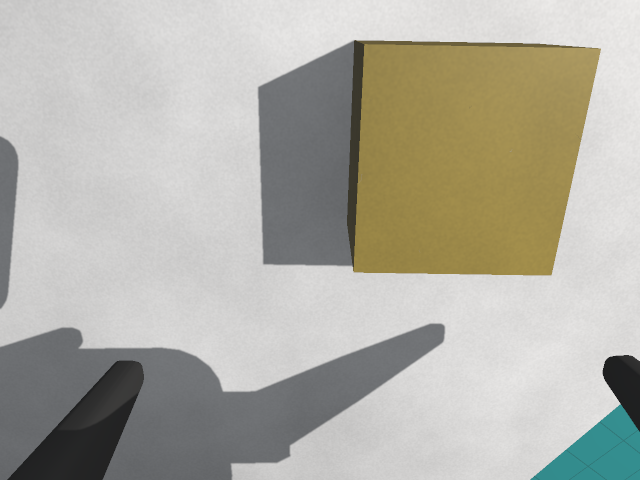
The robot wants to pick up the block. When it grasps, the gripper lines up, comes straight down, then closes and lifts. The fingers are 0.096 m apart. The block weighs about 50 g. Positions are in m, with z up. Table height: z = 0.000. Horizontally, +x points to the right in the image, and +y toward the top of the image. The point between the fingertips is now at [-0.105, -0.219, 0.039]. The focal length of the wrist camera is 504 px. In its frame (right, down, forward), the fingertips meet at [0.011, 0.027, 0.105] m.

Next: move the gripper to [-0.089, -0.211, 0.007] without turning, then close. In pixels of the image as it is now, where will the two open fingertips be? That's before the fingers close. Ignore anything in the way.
[240, 268] and [608, 264]

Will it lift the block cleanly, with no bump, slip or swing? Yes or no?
No
